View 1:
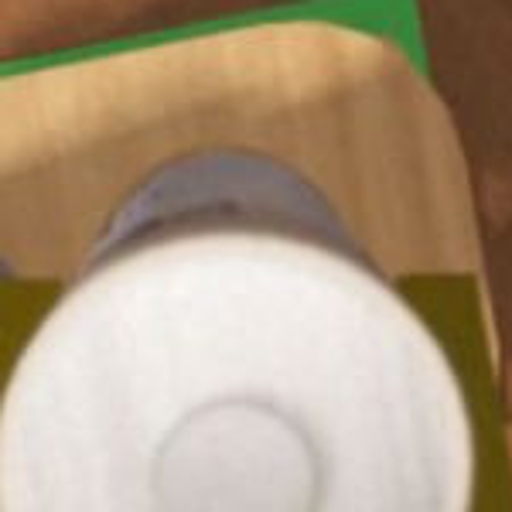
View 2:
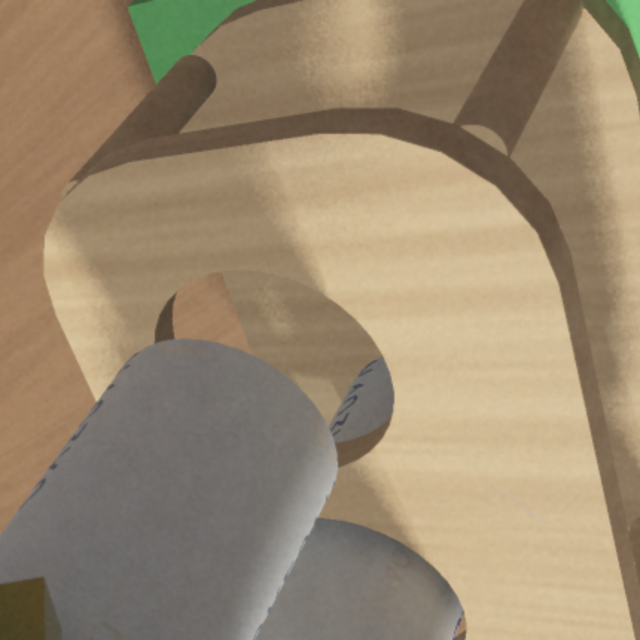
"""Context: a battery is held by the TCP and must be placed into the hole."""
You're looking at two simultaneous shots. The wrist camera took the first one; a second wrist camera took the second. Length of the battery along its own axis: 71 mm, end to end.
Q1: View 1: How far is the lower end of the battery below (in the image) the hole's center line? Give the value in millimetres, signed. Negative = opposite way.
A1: -0.8
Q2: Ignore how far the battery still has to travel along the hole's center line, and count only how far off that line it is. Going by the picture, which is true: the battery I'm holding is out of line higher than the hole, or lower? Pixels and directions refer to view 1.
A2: higher
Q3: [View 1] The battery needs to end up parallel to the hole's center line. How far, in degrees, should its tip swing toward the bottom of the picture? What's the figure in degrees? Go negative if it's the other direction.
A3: 0.0
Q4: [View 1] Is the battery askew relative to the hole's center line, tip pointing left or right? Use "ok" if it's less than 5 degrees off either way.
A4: ok
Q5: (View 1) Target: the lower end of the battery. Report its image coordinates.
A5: [227, 277]
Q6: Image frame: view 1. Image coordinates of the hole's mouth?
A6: [224, 274]
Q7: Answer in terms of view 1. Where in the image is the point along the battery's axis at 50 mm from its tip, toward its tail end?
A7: [231, 389]
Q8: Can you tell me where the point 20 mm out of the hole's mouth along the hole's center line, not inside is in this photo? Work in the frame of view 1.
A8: [224, 306]
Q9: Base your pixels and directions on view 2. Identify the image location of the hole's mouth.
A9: [269, 375]
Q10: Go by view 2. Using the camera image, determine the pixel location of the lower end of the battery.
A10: [222, 433]
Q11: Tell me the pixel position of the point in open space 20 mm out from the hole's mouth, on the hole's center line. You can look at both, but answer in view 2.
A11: [178, 525]
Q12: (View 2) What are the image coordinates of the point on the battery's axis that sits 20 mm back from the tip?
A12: [121, 596]
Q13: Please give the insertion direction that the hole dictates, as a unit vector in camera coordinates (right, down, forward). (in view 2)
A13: [0.49, -0.64, 0.60]
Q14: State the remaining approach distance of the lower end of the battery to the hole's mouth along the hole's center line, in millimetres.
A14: 8.7 mm
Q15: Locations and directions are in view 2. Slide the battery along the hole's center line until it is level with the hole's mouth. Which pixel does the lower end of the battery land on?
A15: [260, 372]
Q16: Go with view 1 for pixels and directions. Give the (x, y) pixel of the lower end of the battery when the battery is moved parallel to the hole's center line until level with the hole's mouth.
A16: [227, 265]
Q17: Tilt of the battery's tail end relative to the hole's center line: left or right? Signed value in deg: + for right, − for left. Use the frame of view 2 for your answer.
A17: -0.1
